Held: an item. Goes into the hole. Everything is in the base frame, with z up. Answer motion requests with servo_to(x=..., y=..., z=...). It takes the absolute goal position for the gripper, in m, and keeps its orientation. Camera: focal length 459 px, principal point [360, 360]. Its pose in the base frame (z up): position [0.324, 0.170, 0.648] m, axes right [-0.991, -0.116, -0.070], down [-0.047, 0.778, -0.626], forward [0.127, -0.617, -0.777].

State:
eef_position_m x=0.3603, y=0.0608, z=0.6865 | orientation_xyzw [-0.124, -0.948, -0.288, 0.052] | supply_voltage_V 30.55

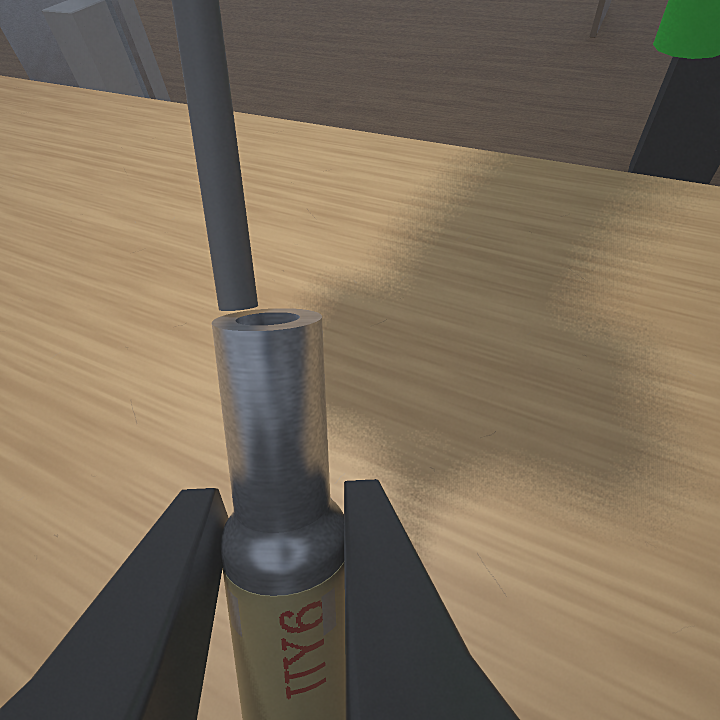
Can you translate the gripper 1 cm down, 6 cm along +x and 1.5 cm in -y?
servo_to(x=0.4203, y=0.0458, z=0.6765)
